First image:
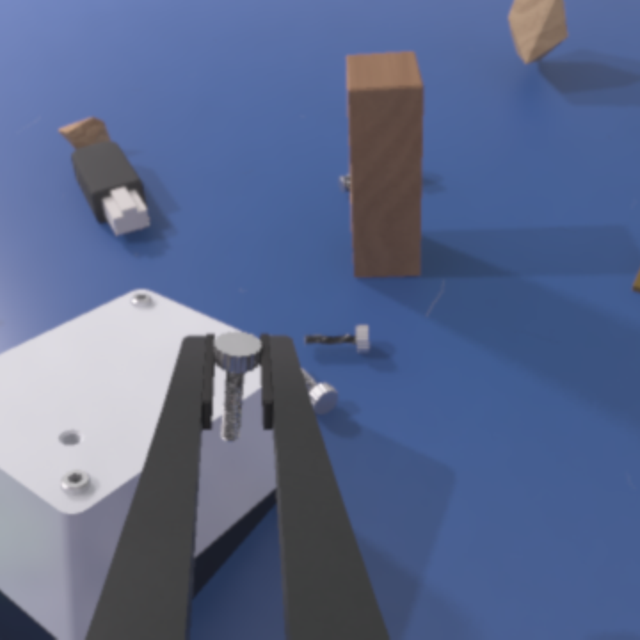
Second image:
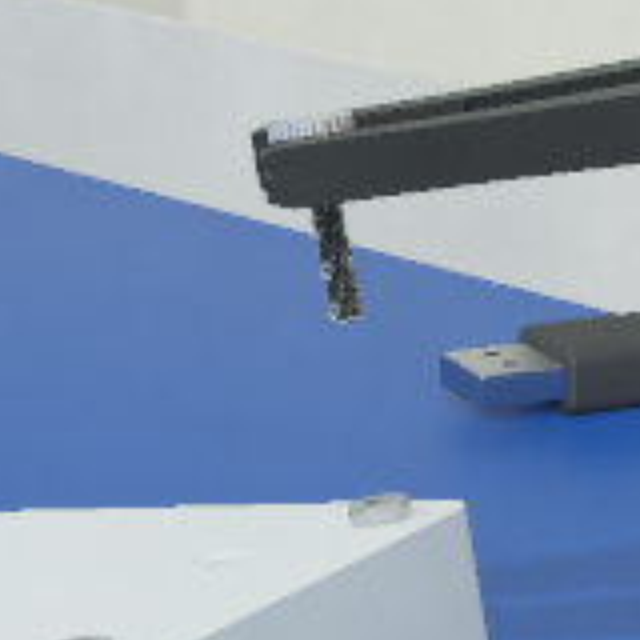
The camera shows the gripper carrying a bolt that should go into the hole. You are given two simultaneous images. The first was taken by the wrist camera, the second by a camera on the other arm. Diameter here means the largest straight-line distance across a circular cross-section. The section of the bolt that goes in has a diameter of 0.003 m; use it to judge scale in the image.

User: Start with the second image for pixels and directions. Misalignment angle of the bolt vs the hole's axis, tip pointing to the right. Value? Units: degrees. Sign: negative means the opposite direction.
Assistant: 1
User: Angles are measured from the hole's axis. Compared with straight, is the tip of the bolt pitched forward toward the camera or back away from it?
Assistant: The tip is pitched forward toward the camera.
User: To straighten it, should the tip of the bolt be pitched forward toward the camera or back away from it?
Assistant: The tip should be pitched back away from the camera.
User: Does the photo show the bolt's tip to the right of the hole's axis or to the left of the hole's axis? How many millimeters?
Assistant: 12.7 mm right
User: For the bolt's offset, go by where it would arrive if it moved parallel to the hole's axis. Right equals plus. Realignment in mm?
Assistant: -12.7 mm
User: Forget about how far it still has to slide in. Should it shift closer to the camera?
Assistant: Yes
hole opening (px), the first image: (71, 437)
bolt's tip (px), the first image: (230, 436)
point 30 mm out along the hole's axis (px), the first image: (63, 286)
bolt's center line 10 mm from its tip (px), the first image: (234, 381)
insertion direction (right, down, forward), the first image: [-0.03, 0.93, 0.38]
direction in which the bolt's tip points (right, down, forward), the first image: [-0.07, 0.93, 0.37]
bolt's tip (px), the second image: (347, 320)
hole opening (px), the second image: (222, 557)
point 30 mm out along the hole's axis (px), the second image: (149, 159)
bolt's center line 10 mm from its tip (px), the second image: (325, 200)
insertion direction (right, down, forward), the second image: [0.14, 0.97, 0.21]
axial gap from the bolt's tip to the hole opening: 11.7 mm
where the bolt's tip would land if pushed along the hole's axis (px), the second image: (370, 457)
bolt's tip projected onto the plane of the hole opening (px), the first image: (228, 495)
